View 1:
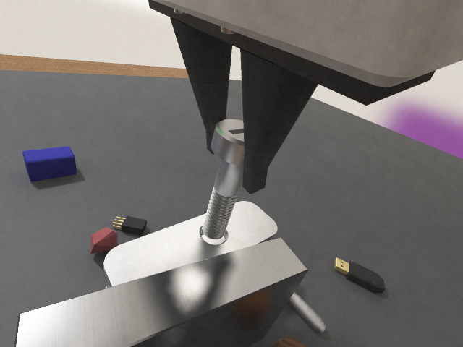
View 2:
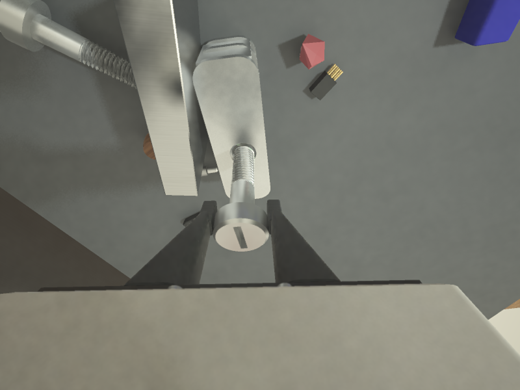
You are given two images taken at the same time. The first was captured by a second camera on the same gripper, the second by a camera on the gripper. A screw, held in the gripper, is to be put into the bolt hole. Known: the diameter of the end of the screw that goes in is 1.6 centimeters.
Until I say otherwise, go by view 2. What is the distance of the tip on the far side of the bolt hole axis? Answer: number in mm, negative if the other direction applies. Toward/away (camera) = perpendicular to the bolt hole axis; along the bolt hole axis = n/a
-0.5
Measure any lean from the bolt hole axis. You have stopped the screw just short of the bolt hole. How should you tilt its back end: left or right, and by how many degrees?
Right, 2°
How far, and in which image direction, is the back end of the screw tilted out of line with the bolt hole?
2° to the left
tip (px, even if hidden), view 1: [213, 231]
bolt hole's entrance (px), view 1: [214, 233]
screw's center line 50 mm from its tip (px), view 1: [231, 171]
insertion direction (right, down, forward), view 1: [-0.24, 0.82, 0.51]
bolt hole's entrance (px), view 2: [243, 153]
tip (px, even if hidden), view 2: [244, 154]
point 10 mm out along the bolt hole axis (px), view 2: [243, 161]
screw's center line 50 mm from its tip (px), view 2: [242, 202]
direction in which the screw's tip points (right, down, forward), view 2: [-0.02, -0.71, 0.70]
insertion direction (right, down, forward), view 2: [-0.05, -0.71, 0.70]
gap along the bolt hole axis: 1.4 mm
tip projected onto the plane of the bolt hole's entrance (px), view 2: [244, 153]
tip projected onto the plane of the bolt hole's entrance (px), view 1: [212, 232]
